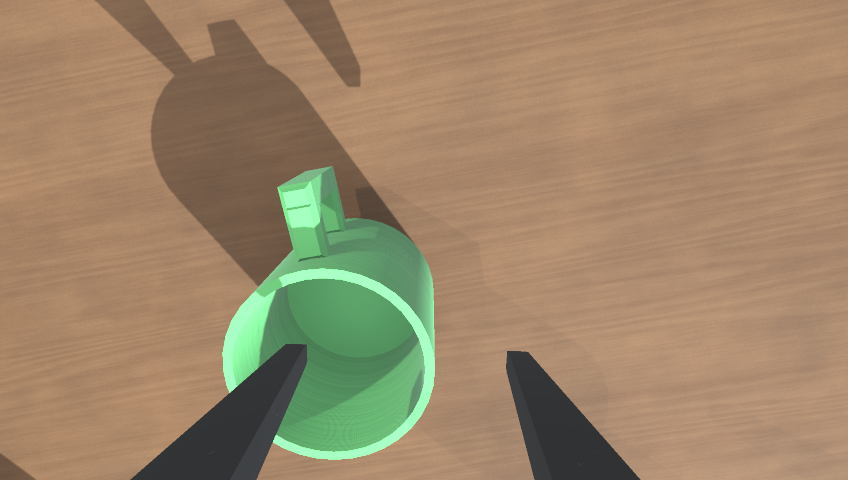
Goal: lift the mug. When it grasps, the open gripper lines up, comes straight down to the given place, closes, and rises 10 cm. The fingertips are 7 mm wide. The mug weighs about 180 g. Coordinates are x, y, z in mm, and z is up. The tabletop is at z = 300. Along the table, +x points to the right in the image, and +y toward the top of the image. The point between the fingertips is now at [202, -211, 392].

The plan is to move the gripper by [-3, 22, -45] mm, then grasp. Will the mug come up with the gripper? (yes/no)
no
